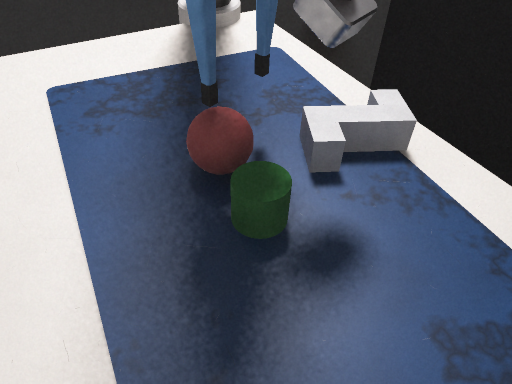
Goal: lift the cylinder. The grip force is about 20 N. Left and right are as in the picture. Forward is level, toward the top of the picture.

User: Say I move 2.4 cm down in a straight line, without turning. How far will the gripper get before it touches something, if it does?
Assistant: About 0.6 cm
